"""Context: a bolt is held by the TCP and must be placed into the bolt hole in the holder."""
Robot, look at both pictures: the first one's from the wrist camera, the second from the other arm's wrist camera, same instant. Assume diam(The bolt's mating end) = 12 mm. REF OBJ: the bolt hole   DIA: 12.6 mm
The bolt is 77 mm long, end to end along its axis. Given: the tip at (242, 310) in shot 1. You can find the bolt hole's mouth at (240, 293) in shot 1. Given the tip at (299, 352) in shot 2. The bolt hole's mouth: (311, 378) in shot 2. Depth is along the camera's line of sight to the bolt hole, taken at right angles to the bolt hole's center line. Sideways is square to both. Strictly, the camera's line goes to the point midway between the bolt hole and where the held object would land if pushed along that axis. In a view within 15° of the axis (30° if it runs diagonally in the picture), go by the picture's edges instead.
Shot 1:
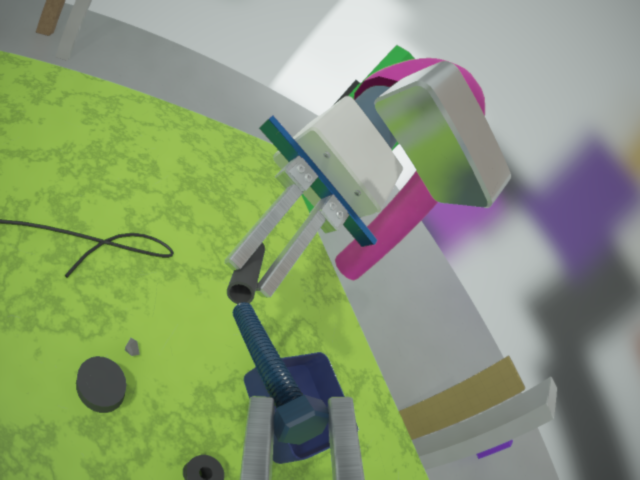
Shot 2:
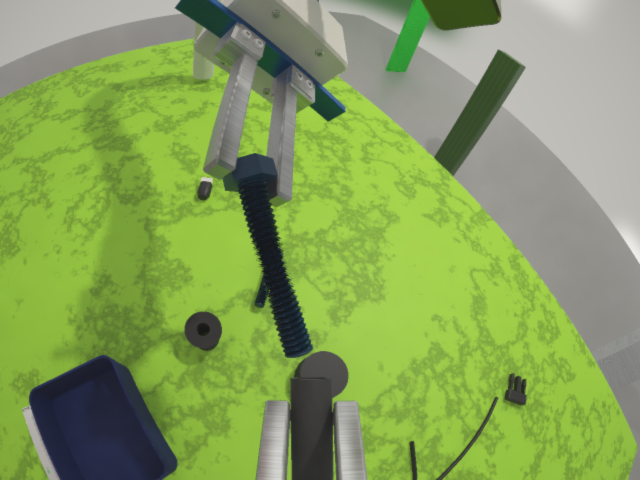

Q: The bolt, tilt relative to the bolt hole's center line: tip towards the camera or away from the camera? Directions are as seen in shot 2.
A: Away
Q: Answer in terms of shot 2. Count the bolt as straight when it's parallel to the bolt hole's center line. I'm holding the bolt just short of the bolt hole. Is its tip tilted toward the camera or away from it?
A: Away from the camera.
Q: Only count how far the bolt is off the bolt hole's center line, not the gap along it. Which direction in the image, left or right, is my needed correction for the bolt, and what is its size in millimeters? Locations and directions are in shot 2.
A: Right, 5 mm
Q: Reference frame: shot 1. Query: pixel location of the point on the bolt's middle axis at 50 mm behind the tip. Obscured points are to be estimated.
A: (277, 379)
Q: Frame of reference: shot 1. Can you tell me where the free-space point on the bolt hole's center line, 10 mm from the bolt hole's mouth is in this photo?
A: (237, 304)
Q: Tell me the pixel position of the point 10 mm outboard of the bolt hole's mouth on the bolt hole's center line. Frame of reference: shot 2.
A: (311, 352)
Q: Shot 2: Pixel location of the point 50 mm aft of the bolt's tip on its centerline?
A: (262, 228)
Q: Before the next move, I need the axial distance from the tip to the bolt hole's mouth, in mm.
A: 10 mm
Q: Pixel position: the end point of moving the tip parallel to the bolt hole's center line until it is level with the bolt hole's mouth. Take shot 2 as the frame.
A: (299, 378)
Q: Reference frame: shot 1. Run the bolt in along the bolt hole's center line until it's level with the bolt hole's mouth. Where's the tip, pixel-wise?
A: (245, 299)
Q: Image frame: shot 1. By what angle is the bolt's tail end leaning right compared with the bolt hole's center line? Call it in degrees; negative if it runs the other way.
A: 24
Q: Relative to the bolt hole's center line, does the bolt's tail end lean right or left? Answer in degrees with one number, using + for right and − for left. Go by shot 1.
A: 24
